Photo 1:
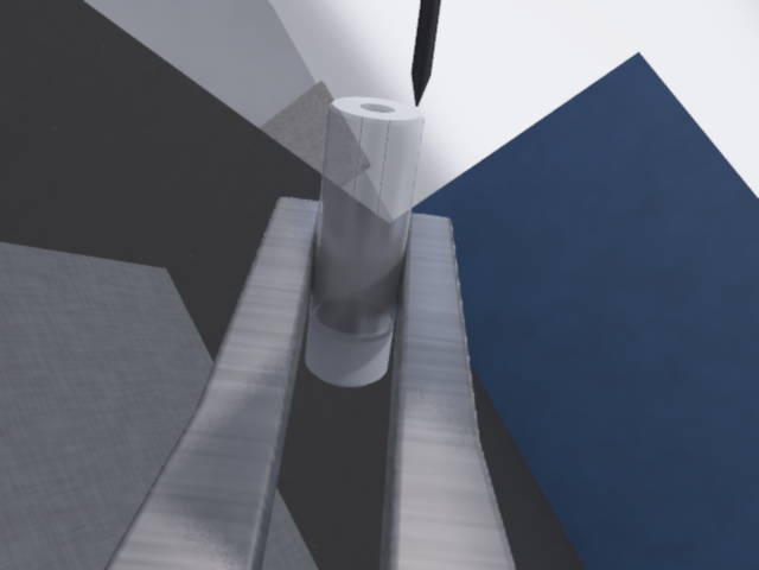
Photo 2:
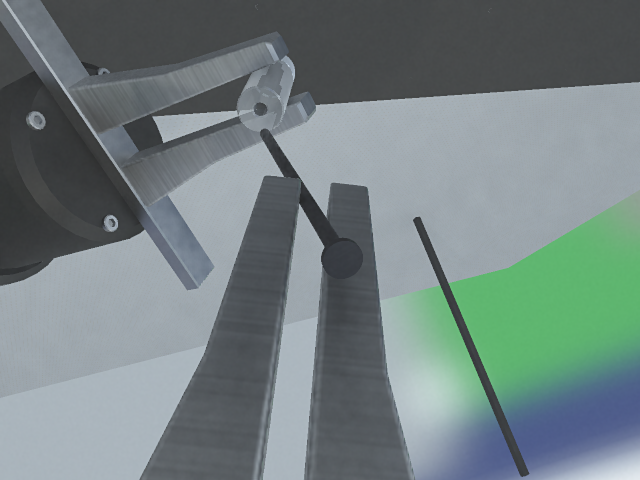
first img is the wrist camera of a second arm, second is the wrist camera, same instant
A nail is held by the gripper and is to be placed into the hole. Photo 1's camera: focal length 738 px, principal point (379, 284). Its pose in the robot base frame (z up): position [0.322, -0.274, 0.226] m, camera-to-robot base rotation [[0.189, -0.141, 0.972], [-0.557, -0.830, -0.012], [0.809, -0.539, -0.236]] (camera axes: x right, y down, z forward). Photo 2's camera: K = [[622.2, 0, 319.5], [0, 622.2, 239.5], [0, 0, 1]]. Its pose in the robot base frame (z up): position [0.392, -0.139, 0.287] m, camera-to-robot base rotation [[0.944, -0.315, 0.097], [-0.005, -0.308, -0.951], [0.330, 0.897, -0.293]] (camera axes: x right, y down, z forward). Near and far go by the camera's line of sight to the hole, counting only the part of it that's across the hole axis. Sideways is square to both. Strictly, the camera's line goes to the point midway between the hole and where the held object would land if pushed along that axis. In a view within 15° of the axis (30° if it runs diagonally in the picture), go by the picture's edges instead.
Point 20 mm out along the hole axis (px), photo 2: (247, 142)
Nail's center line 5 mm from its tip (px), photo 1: (423, 57)
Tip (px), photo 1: (416, 106)
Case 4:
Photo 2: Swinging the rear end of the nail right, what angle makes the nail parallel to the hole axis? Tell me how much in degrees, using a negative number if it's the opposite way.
-11
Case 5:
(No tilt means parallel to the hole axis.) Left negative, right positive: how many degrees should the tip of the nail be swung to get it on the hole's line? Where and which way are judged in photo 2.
11°
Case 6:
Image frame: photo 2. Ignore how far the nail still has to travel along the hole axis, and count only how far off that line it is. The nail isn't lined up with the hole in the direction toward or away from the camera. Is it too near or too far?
Too far
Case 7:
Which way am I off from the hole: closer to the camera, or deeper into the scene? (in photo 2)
Deeper into the scene.
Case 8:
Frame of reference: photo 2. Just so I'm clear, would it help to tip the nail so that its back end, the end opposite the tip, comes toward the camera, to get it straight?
No
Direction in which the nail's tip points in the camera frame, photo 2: [-0.21, -0.37, 0.90]
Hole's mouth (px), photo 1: (377, 108)
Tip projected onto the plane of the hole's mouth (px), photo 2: (263, 128)
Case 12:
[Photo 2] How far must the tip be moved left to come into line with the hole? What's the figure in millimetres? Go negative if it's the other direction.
+2
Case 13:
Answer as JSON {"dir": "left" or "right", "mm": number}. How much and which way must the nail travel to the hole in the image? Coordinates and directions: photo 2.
{"dir": "left", "mm": 2}
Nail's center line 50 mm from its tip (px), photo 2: (307, 202)
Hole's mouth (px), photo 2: (260, 109)
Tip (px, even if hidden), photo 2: (262, 130)
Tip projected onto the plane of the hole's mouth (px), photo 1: (415, 116)
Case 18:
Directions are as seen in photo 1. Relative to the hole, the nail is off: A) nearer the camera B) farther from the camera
A
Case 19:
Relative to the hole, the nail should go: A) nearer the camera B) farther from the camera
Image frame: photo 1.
B
